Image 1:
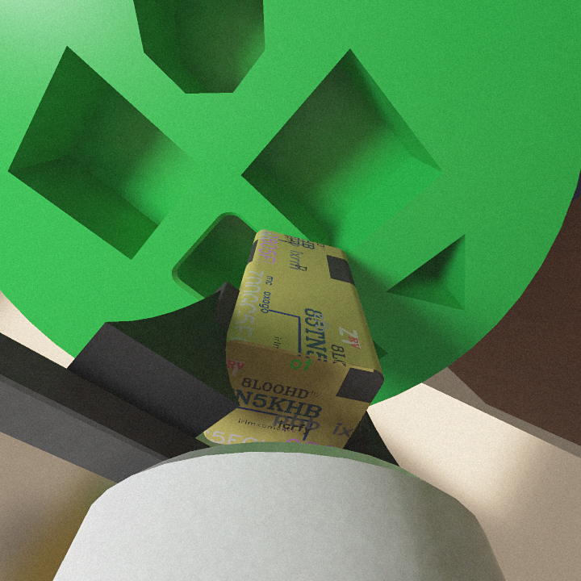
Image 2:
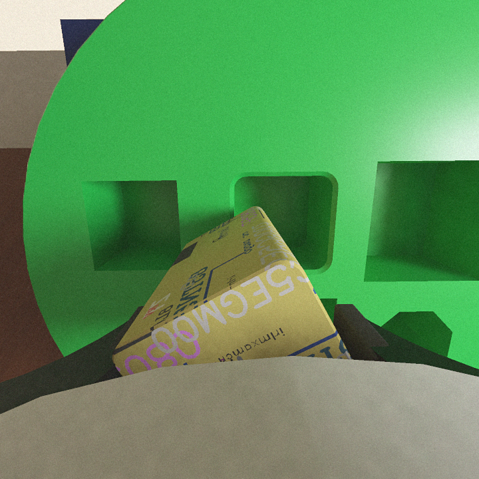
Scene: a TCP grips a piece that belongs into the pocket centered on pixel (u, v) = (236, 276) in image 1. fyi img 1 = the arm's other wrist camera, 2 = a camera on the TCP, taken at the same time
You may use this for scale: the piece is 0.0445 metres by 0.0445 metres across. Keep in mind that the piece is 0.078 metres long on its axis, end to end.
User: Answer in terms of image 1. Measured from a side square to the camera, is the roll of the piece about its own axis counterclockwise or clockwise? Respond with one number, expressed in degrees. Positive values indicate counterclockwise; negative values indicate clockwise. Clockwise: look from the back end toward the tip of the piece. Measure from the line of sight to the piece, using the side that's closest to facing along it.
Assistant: -14

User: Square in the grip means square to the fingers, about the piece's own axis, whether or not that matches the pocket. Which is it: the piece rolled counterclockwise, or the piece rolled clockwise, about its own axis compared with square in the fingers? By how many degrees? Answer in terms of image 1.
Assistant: 29 degrees counterclockwise

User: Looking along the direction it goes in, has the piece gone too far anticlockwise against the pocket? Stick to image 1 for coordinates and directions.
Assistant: Yes

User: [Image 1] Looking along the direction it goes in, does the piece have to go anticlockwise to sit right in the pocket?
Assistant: No
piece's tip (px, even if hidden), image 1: (291, 278)
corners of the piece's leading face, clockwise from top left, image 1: (258, 228), (346, 251), (319, 320), (241, 302)
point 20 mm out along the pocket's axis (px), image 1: (229, 297)
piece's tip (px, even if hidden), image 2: (241, 262)
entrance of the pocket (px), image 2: (282, 225)
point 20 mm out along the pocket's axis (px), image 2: (291, 235)
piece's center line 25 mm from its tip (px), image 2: (242, 283)
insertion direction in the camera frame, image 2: [0.00, -0.24, 0.97]
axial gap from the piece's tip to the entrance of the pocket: 0.2 mm
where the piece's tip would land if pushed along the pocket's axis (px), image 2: (241, 262)
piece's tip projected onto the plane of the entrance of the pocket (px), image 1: (291, 278)
